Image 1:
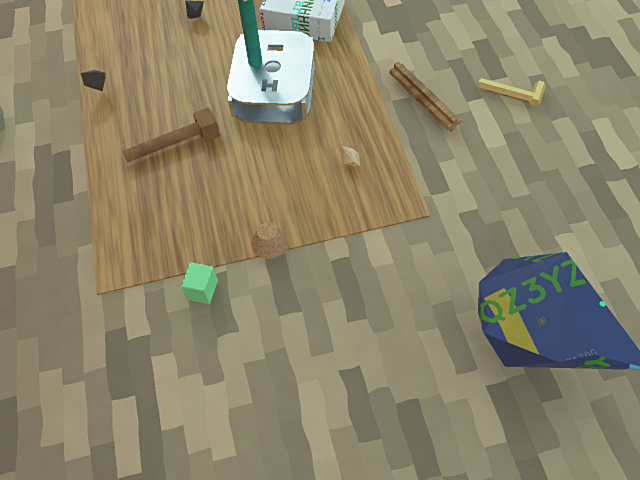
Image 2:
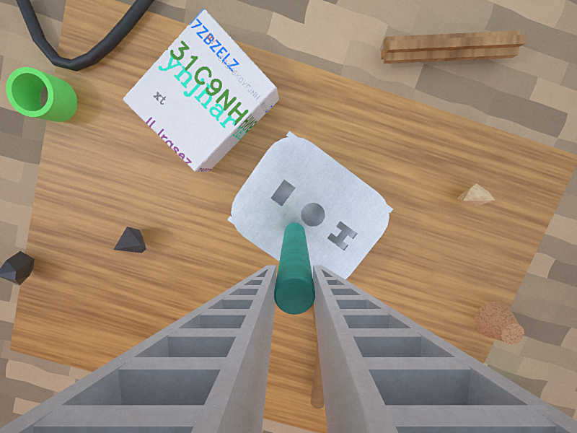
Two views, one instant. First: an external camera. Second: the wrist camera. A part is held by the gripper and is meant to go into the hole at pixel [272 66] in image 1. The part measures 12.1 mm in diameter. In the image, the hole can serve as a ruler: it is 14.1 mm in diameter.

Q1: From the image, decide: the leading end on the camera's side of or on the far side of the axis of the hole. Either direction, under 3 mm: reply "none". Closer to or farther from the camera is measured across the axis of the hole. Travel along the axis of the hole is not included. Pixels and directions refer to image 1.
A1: Far side
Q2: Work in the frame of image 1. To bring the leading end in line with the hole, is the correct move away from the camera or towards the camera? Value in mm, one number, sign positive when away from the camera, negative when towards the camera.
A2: -5.7
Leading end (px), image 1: [255, 62]
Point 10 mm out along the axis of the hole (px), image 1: [271, 57]
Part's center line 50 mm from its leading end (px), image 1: [247, 14]
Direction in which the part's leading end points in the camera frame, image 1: [0.03, 0.50, 0.86]
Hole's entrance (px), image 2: [312, 214]
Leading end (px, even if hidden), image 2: [294, 232]
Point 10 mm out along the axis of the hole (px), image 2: [314, 217]
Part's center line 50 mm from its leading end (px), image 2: [294, 261]
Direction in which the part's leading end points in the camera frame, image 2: [0.00, -0.16, 0.99]
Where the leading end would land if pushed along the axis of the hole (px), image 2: [294, 232]
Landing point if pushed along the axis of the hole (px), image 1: [255, 63]
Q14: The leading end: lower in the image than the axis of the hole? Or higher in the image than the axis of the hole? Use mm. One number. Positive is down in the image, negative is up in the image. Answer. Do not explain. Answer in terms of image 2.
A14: 10.3
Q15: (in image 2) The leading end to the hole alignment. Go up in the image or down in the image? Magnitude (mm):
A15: Up, 10.3 mm
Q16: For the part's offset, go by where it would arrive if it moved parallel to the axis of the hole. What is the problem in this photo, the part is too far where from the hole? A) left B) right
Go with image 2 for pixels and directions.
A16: A
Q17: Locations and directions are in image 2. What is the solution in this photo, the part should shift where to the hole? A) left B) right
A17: B
